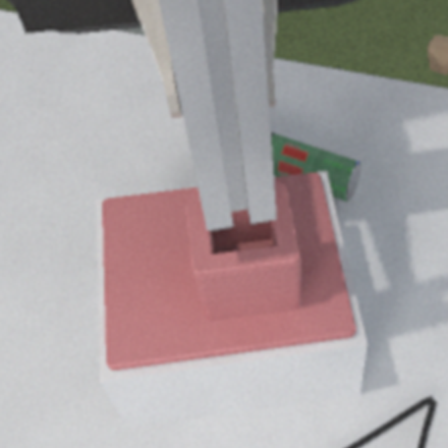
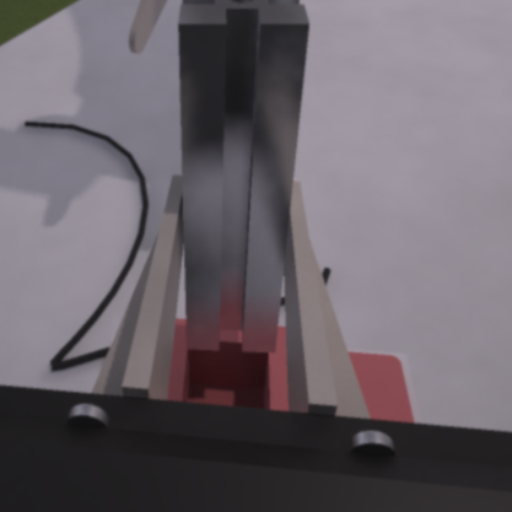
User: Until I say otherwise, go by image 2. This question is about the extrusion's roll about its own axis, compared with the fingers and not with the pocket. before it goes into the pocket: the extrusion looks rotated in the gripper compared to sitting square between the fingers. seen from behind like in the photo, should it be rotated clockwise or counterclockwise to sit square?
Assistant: clockwise
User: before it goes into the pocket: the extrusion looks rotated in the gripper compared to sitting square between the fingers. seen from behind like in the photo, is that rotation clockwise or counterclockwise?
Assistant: counterclockwise
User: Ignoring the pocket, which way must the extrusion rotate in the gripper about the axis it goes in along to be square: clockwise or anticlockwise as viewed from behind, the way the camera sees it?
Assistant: clockwise
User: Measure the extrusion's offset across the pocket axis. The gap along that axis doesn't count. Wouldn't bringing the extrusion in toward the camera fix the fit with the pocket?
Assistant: Yes
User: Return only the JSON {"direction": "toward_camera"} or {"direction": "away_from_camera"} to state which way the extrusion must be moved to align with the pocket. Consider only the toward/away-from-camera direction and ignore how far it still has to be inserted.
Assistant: {"direction": "toward_camera"}
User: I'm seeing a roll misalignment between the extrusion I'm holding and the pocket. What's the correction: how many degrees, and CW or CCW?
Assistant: 3° CW
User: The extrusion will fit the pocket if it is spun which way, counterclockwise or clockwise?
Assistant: clockwise
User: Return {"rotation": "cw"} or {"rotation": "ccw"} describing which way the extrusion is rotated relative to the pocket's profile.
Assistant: {"rotation": "ccw"}
